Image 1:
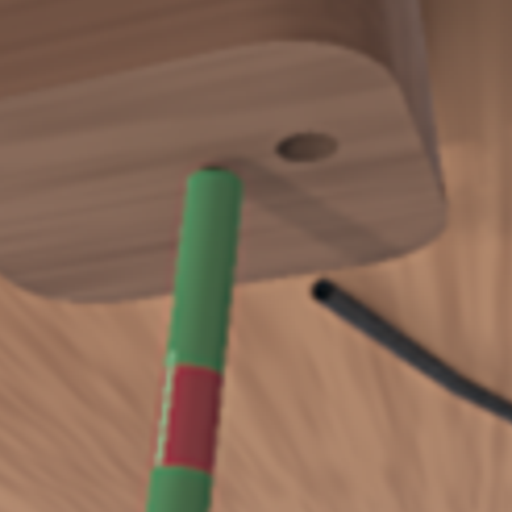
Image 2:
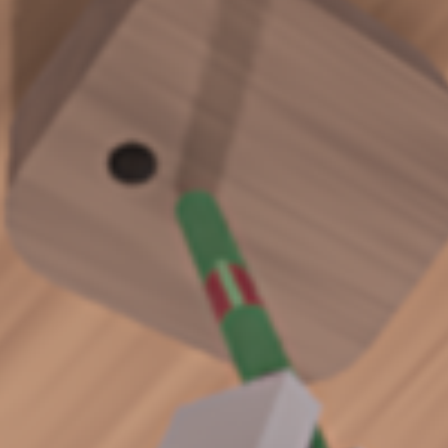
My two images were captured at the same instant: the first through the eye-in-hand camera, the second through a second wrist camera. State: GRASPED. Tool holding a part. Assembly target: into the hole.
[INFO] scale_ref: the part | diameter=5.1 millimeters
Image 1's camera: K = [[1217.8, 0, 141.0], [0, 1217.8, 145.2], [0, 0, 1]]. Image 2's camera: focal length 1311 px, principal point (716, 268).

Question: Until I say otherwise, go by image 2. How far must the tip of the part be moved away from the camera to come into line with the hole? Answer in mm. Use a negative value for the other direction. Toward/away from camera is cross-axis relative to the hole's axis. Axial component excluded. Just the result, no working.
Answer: -6.0

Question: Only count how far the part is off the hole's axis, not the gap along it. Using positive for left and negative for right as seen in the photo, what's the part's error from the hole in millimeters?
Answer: -5.9 mm

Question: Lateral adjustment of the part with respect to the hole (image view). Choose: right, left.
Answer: Left

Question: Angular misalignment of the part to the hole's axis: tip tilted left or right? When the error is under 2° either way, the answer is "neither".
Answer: left

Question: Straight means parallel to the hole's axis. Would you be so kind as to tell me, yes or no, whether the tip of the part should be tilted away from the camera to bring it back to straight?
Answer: Yes
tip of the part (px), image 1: (217, 176)
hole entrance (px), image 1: (307, 147)
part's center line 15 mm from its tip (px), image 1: (198, 332)
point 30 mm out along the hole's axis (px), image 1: (333, 485)
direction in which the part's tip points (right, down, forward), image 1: [0.13, -0.87, 0.47]
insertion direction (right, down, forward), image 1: [0.00, -0.87, 0.49]
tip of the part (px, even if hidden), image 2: (195, 206)
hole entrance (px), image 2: (132, 164)
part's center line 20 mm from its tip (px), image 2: (231, 290)
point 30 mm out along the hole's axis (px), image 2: (149, 269)
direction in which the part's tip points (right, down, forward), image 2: [-0.48, -0.50, 0.72]
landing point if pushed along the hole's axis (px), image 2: (194, 201)
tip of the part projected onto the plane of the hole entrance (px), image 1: (216, 161)
